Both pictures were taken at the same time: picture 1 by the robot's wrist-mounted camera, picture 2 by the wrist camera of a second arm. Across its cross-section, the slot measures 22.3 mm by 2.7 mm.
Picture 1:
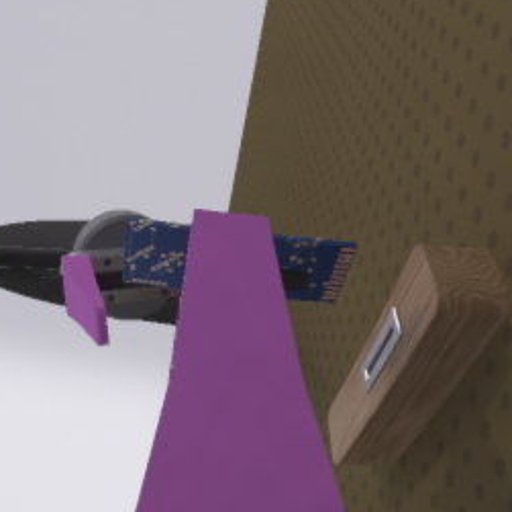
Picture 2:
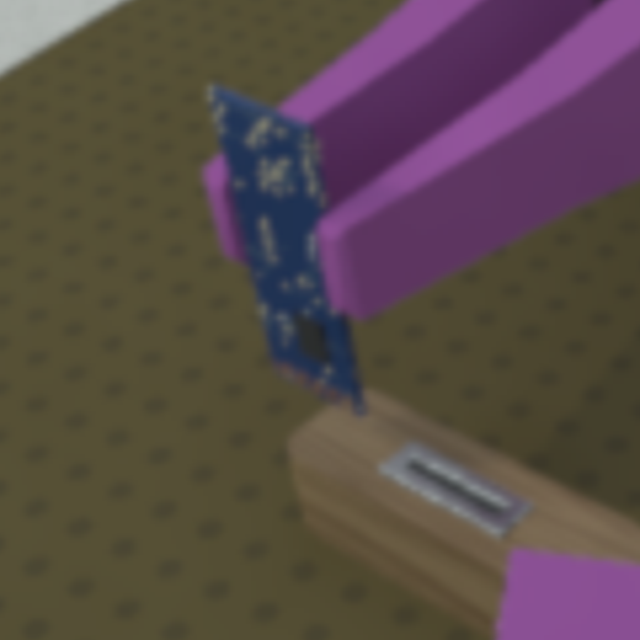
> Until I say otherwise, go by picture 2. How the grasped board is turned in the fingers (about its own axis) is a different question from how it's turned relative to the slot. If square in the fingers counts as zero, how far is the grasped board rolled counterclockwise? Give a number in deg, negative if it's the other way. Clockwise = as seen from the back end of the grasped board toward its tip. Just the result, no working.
0.0
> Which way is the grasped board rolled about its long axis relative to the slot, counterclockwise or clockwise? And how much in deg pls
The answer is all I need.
0.0°
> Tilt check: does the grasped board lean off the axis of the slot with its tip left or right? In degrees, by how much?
0.0°
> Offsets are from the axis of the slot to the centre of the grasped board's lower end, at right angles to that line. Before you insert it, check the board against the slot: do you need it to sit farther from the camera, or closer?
Closer
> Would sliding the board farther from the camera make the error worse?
Yes
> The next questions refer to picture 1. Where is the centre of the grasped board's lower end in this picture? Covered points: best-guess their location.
[345, 274]
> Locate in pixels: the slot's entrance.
[378, 352]
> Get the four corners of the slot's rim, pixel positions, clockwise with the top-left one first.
[391, 323], [393, 331], [366, 377], [365, 370]
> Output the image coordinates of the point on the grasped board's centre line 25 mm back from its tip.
[249, 265]
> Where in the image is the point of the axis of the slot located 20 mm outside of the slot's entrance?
[310, 349]
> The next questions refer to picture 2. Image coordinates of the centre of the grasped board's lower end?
[320, 393]
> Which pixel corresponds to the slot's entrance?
[454, 484]
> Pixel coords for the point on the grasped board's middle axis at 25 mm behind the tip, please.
[295, 277]
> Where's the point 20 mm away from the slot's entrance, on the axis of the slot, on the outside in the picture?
[443, 400]
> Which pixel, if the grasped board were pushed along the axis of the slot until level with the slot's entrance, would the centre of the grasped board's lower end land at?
[333, 458]
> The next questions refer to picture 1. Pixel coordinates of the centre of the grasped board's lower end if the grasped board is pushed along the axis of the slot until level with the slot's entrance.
[401, 278]
